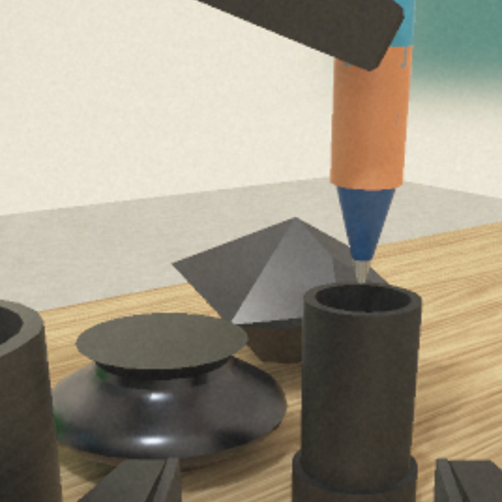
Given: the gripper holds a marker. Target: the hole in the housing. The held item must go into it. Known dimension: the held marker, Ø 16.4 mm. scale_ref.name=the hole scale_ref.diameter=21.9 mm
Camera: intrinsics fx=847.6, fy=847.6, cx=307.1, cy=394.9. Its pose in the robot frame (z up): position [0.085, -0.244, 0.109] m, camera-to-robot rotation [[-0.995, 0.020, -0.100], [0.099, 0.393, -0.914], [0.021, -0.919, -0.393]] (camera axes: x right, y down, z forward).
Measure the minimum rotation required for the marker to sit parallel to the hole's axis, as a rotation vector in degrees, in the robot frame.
[2, 0, 0]
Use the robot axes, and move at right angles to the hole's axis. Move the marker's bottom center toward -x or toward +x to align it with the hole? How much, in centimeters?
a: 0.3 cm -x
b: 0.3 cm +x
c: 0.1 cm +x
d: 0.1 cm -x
c
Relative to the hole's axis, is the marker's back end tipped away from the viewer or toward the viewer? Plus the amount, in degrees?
2 degrees toward
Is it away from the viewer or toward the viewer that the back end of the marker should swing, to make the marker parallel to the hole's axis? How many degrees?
2 degrees away
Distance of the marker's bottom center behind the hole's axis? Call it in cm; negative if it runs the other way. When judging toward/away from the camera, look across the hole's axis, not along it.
+0.8
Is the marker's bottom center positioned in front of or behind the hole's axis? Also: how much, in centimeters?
0.8 cm behind
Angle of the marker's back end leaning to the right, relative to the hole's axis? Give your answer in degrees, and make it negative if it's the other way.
0
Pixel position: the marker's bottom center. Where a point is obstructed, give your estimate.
[360, 282]
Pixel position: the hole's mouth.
[362, 297]
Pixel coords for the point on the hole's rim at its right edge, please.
[411, 299]
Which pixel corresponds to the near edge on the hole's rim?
[362, 312]
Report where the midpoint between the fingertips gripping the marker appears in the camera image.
[383, 37]
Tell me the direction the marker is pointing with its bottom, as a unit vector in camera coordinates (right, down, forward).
[-0.02, 0.90, 0.43]
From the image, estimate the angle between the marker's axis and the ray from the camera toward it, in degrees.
72
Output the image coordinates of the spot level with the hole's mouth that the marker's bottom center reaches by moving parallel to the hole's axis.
[360, 287]
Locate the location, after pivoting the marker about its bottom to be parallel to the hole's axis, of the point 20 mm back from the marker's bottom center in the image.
[365, 196]
